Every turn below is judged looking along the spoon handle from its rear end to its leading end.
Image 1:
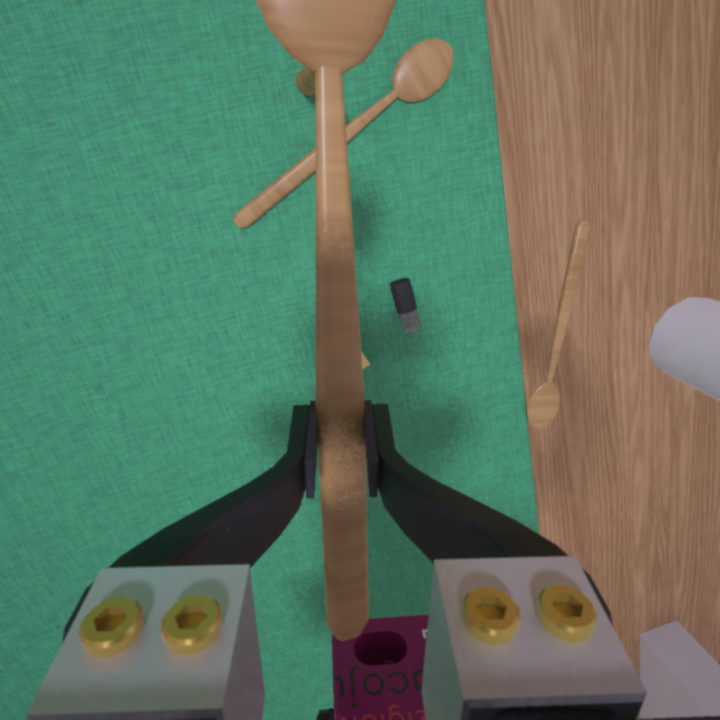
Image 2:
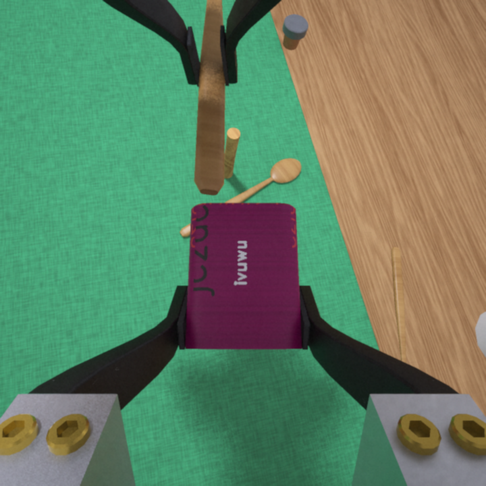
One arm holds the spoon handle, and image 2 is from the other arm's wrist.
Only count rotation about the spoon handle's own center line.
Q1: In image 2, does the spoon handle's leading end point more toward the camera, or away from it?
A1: toward
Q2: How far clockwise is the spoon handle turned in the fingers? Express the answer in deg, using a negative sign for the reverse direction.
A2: -18
